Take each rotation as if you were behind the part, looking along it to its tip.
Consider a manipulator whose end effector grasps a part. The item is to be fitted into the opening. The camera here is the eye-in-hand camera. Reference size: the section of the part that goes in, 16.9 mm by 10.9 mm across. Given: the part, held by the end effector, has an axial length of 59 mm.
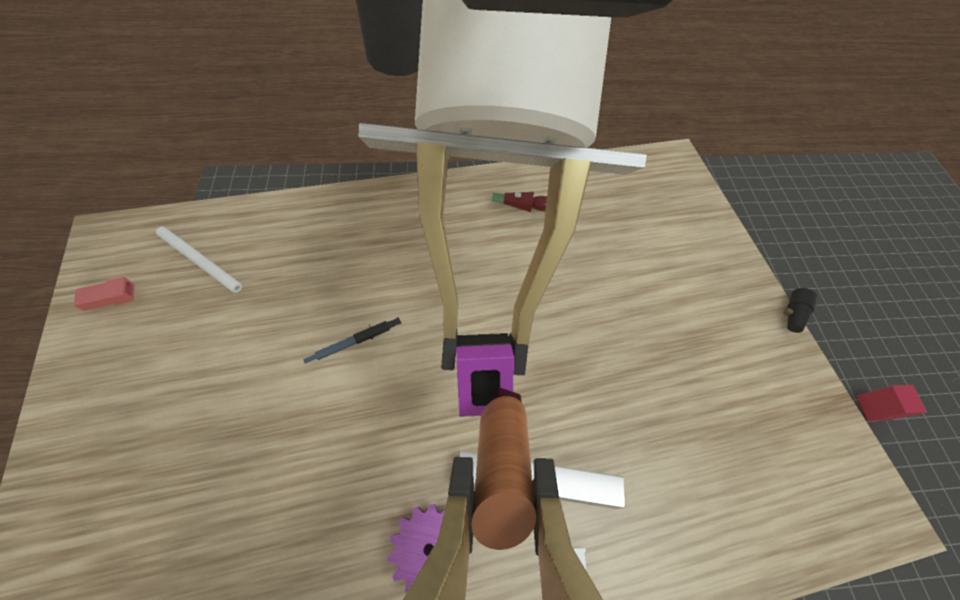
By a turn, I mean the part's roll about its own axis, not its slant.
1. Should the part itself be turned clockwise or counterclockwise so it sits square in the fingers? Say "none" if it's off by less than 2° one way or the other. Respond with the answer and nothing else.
counterclockwise
